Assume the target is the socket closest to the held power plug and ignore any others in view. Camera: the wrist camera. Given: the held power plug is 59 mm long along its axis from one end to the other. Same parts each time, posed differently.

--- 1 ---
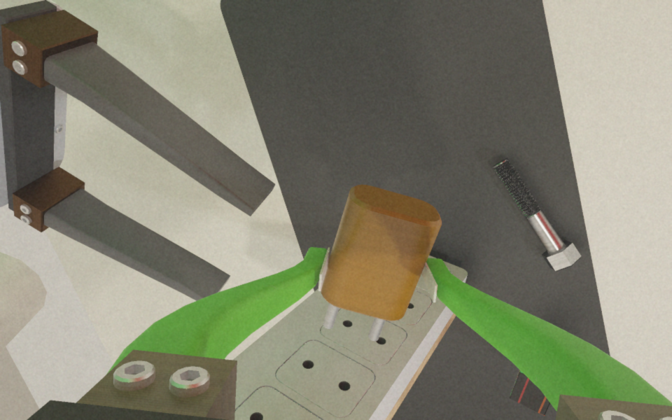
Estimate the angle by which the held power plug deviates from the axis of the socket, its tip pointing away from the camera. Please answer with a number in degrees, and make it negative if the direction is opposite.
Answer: -3
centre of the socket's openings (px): (325,374)
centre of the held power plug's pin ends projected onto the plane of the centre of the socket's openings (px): (343,378)

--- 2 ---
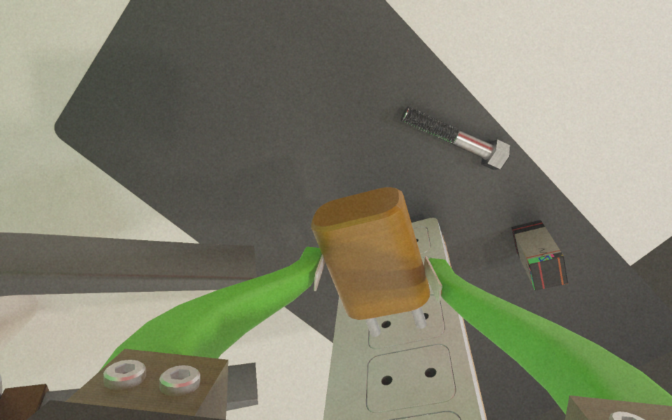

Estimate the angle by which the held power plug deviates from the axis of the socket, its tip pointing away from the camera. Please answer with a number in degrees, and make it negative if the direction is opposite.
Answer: 0
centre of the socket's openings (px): (408,376)
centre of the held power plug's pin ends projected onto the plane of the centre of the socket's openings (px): (413,367)

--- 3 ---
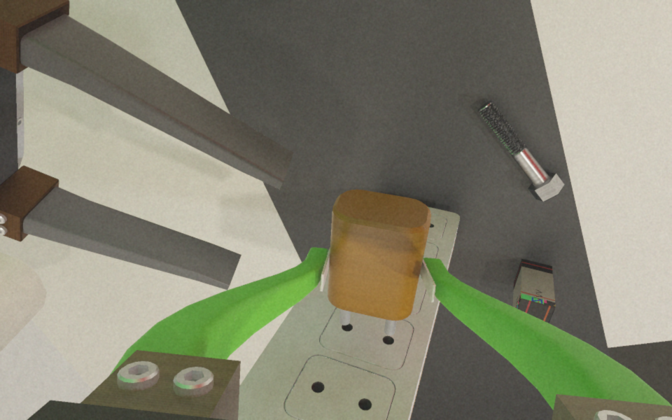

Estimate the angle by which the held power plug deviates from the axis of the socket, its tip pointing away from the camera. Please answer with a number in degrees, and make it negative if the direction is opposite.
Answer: 2
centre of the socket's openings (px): (367,333)
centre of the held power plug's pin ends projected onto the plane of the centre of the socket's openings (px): (364,344)

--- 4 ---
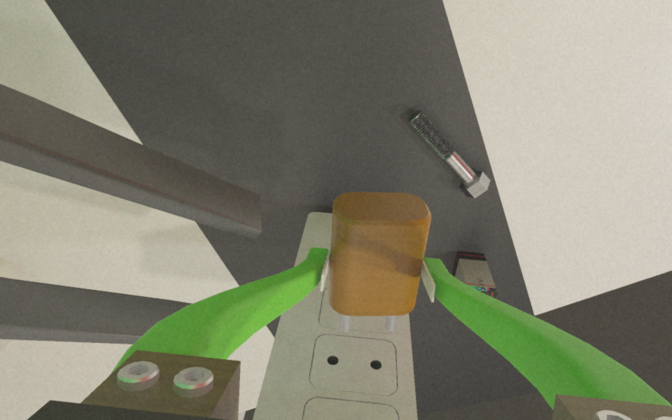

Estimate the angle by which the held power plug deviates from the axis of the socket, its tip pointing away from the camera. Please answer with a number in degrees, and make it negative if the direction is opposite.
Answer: 0
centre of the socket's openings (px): (354,362)
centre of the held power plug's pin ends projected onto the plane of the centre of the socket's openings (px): (363,363)
